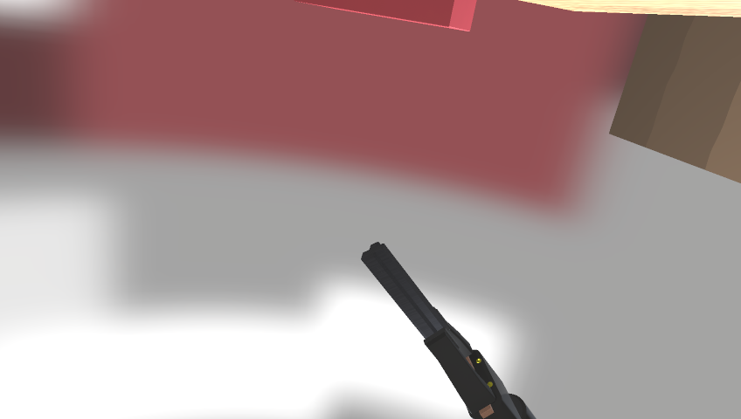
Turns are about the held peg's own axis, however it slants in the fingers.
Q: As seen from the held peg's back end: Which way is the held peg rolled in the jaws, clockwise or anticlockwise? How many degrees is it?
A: 19° anticlockwise

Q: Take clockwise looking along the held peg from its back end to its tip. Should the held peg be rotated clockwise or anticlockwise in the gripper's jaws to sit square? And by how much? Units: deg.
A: 19° clockwise

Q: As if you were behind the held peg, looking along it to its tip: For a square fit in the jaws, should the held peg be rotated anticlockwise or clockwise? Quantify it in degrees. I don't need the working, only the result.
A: 19° clockwise

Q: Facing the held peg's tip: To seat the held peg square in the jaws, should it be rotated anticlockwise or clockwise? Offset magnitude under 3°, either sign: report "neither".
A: Anticlockwise
